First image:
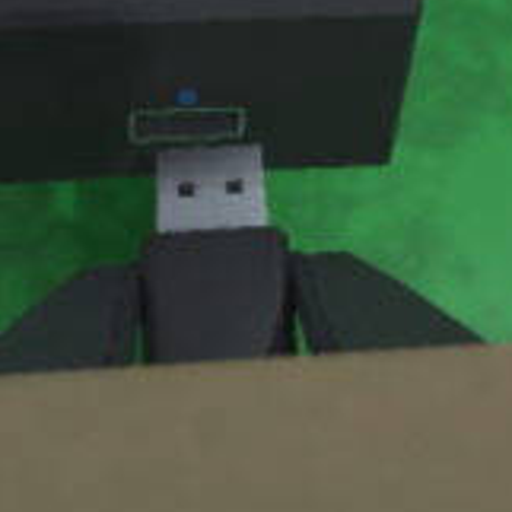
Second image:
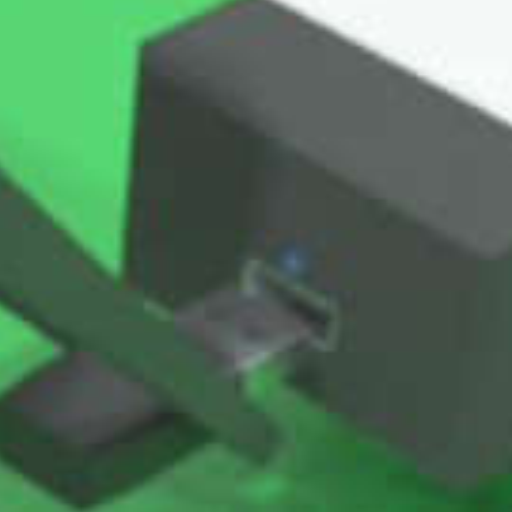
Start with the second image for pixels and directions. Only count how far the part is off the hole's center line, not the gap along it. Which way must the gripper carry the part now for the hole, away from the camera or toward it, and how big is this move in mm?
Away from the camera, 2.5 mm.

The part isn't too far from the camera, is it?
No, it isn't.
